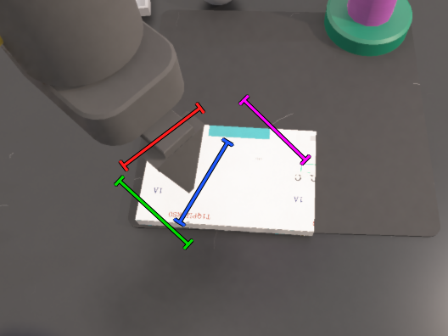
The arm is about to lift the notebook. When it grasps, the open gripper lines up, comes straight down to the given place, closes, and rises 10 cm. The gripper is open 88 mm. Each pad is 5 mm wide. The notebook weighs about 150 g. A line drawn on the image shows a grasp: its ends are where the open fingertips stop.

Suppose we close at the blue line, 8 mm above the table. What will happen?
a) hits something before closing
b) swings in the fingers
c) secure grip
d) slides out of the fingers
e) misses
a
